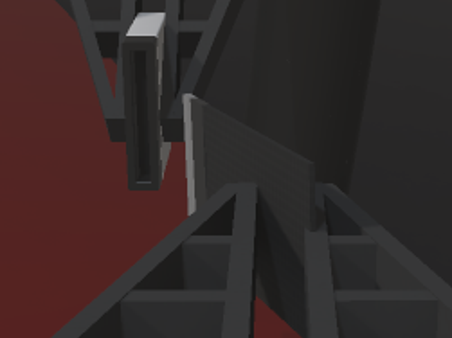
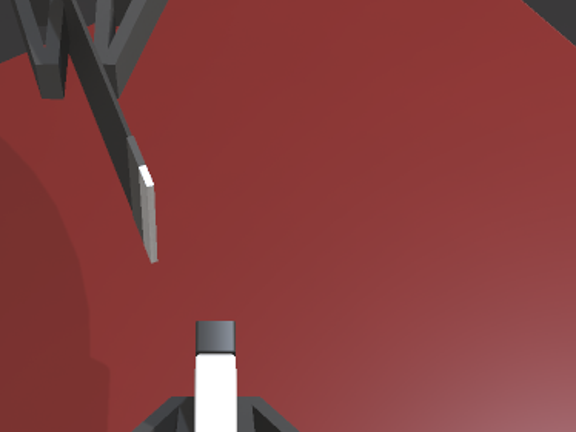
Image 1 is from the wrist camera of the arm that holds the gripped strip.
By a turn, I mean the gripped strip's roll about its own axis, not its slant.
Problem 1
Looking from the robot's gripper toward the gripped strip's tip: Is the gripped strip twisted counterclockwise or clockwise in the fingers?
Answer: Counterclockwise

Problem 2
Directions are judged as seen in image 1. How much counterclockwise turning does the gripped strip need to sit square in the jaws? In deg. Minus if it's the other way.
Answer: -2
